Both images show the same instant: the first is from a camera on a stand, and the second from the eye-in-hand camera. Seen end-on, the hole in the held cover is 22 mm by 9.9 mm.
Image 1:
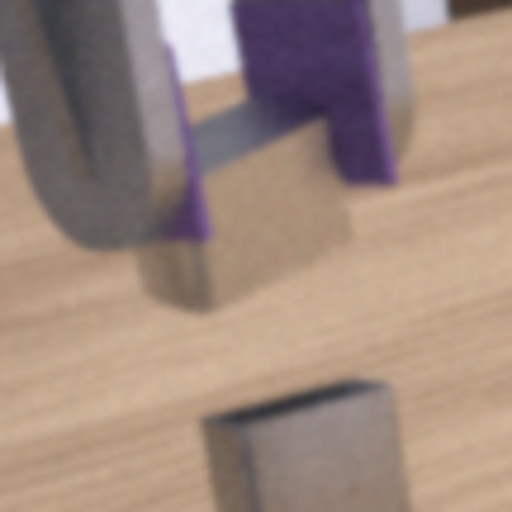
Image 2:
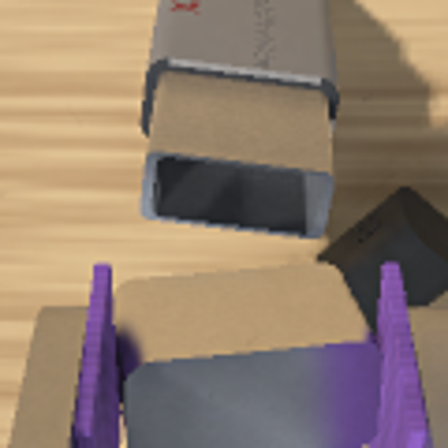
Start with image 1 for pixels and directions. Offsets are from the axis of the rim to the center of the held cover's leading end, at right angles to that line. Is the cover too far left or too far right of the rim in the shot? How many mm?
Left, 3 mm

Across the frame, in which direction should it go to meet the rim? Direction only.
right

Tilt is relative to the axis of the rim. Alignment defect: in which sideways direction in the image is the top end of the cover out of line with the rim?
Left

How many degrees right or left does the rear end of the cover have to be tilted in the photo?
2° right.

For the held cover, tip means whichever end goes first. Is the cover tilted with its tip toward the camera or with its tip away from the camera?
It's tilted 14° with its tip away from the camera.

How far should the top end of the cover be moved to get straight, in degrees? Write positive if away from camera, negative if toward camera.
+14°

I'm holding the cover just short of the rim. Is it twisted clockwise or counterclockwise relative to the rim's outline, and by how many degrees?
Counterclockwise, 7 degrees.

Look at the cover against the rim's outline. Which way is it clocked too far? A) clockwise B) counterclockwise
B

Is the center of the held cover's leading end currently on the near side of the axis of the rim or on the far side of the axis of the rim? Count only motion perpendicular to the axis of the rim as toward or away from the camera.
far side

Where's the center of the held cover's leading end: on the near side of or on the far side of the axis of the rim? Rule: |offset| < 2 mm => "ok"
far side

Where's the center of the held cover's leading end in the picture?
(250, 265)

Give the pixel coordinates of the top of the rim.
(297, 402)

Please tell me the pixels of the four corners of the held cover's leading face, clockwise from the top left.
(131, 296), (291, 214), (366, 235), (206, 319)

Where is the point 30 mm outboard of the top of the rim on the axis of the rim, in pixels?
(256, 152)

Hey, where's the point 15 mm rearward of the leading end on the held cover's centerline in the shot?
(225, 149)

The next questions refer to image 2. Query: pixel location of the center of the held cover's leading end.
(228, 322)

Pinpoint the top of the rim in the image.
(236, 196)

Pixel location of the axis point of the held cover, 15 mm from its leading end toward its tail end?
(254, 399)

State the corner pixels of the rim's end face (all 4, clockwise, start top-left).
(146, 149), (337, 173), (322, 240), (138, 218)

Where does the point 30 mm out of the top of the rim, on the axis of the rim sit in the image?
(230, 374)

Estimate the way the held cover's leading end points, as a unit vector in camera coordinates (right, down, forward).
[-0.16, -0.32, 0.93]

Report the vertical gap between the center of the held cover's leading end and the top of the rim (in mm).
16 mm

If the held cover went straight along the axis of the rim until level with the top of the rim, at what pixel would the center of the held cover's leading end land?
(231, 232)

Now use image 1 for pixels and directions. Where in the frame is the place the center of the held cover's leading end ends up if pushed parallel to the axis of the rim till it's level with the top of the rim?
(272, 398)

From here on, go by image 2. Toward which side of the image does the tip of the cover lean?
Left

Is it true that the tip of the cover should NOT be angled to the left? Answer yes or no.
yes

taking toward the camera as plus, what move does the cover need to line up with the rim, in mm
+5 mm

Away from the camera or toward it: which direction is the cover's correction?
Toward the camera.
